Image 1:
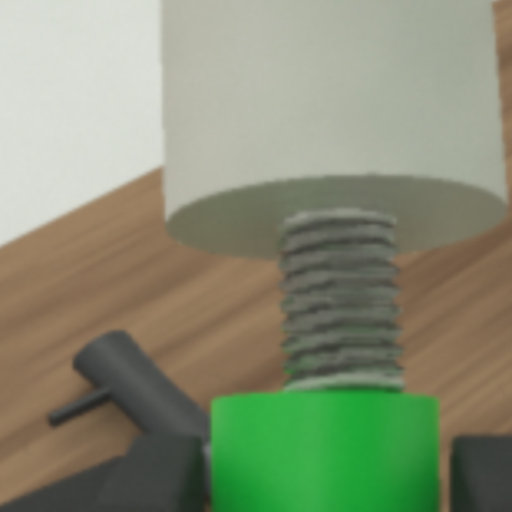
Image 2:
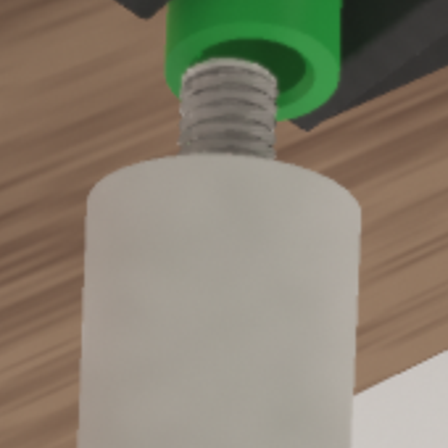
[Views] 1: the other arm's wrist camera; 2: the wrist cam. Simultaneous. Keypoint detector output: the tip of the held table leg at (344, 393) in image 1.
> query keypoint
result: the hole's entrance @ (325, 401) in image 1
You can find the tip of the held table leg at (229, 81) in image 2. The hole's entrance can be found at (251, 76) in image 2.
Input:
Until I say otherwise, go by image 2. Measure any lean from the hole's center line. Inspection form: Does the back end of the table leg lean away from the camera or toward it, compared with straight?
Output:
The back end leans 4° away from the camera.
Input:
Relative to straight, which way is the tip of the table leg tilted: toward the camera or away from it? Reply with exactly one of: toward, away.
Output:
toward
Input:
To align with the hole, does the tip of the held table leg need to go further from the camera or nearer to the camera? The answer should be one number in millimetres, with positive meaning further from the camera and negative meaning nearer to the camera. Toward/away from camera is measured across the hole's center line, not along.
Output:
0.0
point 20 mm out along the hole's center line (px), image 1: (324, 147)
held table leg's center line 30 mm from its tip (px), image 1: (326, 27)
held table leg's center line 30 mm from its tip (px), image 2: (217, 375)
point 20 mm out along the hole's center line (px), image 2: (245, 265)
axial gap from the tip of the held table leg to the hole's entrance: 0.7 mm
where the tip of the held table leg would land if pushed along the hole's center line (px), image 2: (229, 75)
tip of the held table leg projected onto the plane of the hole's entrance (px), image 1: (344, 402)
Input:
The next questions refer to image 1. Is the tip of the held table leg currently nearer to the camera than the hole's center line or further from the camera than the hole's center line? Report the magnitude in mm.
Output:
further, 1.6 mm
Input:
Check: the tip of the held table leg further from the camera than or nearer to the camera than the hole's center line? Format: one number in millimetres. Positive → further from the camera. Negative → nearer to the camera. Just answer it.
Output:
1.6
